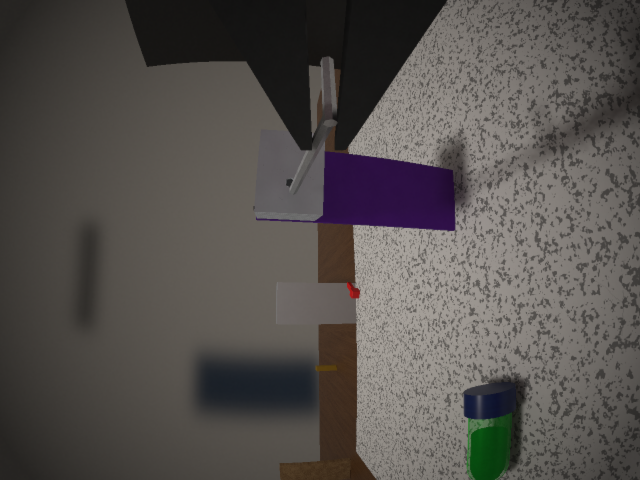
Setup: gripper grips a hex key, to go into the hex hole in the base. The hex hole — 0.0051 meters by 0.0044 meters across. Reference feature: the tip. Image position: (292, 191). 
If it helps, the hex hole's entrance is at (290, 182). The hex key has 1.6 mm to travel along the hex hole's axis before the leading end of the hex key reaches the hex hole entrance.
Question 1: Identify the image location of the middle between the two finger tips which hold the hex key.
(323, 146)

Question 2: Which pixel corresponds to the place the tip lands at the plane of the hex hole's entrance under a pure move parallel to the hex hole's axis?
(292, 191)

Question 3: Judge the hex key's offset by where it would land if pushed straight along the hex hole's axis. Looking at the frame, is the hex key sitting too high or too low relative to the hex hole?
Too low

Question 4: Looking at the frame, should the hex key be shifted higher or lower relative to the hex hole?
Higher

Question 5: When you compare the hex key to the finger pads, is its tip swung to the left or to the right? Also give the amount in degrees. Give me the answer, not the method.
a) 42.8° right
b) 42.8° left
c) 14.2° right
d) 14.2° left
d

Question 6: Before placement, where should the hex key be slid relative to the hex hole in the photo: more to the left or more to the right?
It should be slid more to the left.

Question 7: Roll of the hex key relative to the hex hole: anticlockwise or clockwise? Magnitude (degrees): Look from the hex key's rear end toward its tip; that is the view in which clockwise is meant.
Can't tell exactly from this view: somewhere between 10.0° clockwise and 19.0° anticlockwise. I'd look again from closer, or from another side.

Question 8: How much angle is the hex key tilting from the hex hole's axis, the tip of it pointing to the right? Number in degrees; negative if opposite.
-4.4

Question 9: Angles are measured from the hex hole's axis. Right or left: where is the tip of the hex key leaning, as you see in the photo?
left

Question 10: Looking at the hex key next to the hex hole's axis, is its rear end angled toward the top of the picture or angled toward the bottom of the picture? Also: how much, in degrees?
up, 6.1°

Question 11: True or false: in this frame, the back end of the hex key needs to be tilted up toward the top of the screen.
False

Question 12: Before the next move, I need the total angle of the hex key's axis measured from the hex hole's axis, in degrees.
7.5°
